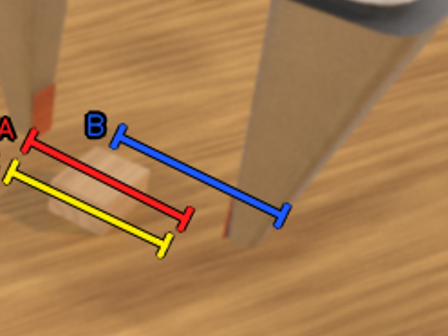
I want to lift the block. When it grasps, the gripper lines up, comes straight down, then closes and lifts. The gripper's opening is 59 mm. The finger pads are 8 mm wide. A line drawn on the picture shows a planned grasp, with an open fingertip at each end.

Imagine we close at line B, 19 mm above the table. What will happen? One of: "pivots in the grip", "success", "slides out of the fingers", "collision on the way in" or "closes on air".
closes on air
